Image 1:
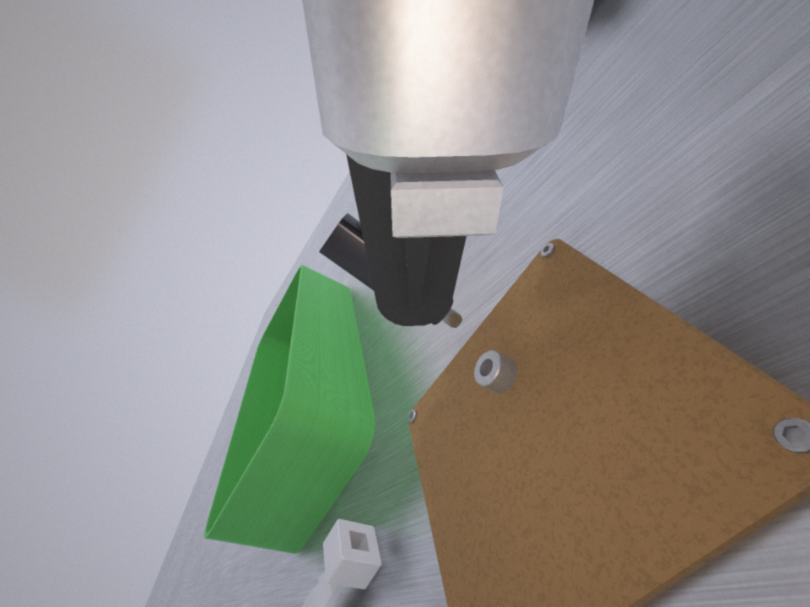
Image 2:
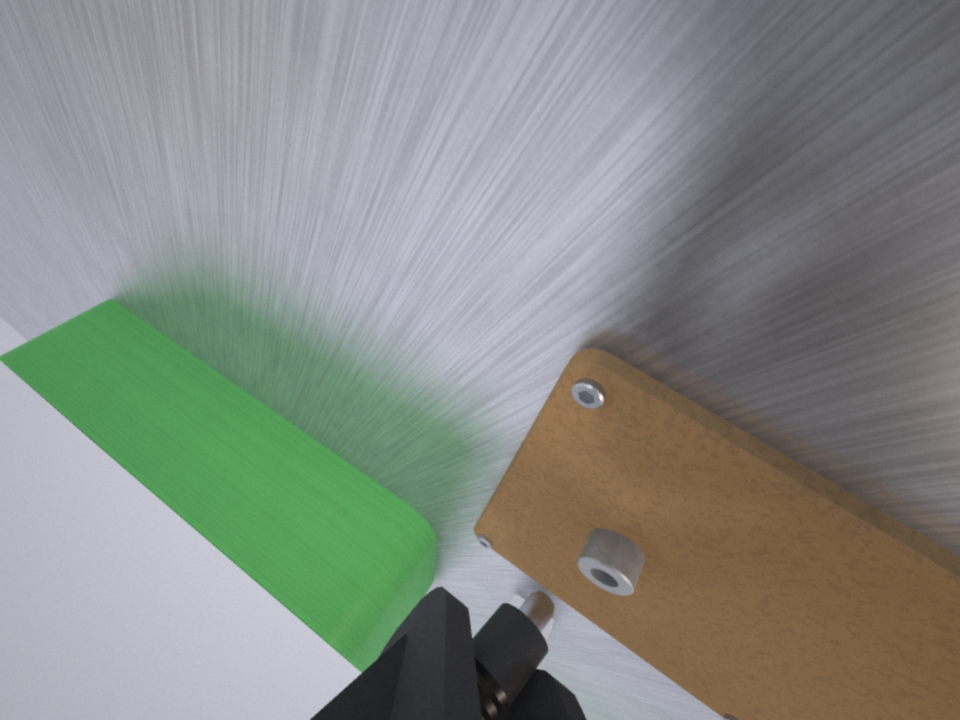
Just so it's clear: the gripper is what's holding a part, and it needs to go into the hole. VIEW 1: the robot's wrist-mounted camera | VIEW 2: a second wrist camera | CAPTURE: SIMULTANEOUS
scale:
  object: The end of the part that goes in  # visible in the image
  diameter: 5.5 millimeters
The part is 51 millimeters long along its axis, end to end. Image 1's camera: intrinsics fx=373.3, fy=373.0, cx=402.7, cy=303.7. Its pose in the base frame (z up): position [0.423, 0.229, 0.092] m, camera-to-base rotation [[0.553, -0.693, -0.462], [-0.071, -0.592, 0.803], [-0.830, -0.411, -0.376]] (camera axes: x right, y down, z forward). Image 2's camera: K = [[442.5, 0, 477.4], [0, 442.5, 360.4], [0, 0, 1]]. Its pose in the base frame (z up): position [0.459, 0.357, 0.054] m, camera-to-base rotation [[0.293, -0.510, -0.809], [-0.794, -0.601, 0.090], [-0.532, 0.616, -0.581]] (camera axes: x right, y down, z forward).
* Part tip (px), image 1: (458, 322)
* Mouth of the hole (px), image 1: (486, 367)
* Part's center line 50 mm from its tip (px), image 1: (336, 233)
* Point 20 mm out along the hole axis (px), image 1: (438, 345)
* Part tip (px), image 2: (545, 599)
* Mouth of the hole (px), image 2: (603, 577)
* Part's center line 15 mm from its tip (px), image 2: (494, 665)
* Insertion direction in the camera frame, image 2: [0.53, -0.62, 0.58]
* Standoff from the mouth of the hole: 13.0 mm
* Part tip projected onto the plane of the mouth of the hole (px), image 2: (573, 542)
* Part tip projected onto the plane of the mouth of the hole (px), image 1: (487, 337)
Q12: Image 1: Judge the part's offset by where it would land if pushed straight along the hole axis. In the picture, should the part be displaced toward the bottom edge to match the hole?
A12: Yes
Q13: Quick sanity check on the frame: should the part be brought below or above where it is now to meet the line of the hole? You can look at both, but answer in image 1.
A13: Below
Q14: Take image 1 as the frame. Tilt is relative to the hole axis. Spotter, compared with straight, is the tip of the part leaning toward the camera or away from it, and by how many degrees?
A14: Toward the camera, 9.6°
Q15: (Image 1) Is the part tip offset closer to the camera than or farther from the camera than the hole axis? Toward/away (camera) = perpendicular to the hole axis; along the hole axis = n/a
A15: Farther
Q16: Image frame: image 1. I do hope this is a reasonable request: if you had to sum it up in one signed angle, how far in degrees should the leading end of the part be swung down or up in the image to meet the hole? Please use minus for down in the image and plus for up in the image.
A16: +9.1°
